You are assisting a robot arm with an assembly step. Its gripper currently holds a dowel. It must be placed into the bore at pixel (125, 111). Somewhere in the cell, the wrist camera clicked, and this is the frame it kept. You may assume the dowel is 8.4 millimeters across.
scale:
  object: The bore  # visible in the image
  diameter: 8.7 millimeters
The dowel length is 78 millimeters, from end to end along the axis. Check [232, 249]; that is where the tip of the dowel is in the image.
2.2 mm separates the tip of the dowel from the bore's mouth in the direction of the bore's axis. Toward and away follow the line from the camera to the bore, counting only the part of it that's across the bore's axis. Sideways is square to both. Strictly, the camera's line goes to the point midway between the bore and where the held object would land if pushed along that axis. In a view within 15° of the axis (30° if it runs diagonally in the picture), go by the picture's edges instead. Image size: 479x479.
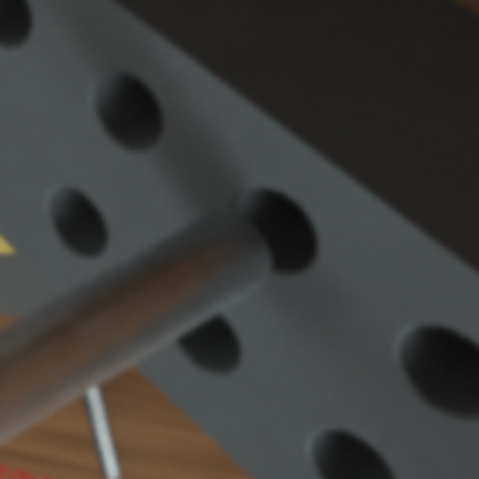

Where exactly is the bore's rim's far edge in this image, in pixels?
[102, 128]
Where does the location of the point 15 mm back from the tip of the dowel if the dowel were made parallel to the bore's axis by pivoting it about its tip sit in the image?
[125, 320]
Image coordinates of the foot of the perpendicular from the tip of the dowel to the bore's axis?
[110, 120]
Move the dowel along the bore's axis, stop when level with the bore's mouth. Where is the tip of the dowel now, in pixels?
[247, 239]
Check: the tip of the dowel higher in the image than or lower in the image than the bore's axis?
lower
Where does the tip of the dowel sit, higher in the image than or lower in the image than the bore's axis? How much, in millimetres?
lower, 16.8 mm
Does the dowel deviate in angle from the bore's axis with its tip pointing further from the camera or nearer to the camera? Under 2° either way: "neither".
neither
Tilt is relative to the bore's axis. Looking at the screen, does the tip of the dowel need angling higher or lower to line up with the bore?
Higher
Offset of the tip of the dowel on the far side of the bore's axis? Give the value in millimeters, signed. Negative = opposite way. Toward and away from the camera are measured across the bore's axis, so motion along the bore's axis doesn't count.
-3.4
